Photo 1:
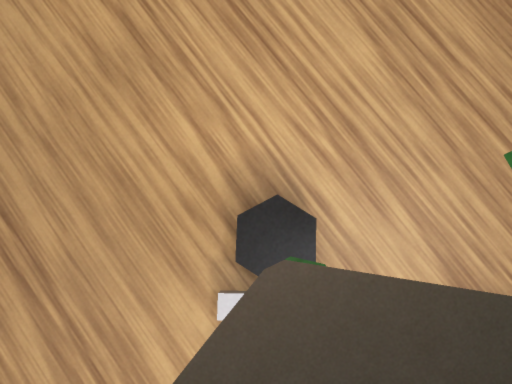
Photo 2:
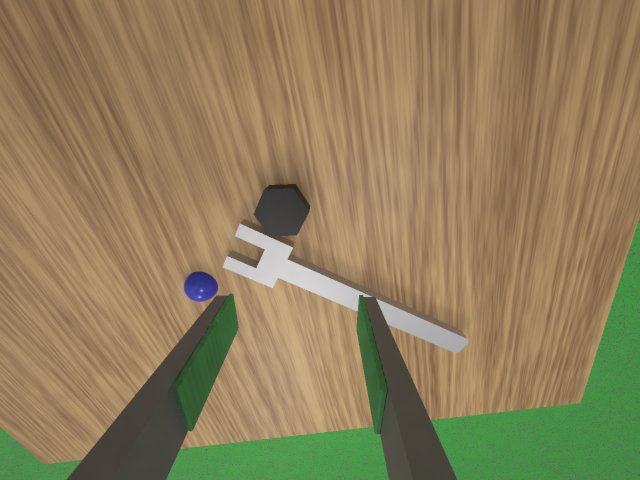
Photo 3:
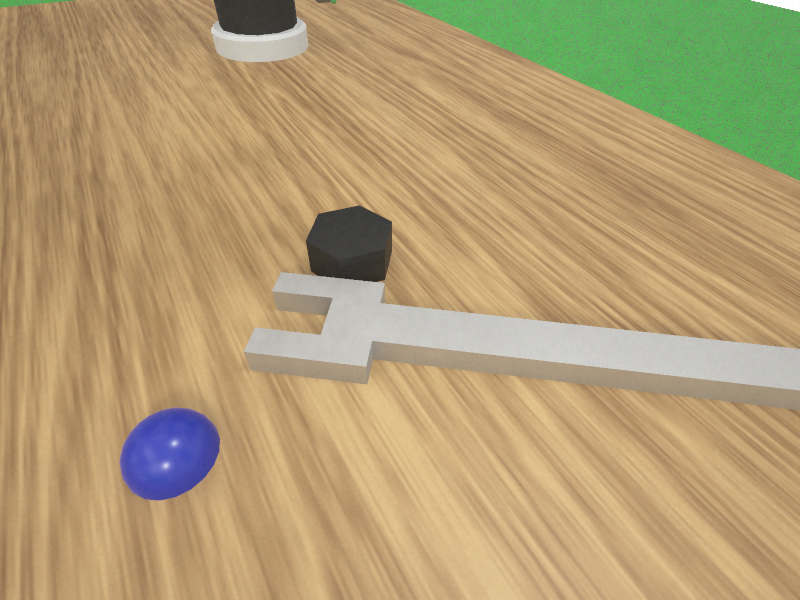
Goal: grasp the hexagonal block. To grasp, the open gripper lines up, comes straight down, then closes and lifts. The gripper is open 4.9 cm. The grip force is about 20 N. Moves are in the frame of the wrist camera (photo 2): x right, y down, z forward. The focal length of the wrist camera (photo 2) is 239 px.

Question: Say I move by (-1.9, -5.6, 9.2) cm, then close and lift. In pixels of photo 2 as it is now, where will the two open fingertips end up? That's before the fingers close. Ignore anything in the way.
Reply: (253, 205) and (315, 205)

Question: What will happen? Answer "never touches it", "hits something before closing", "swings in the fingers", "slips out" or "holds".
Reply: holds
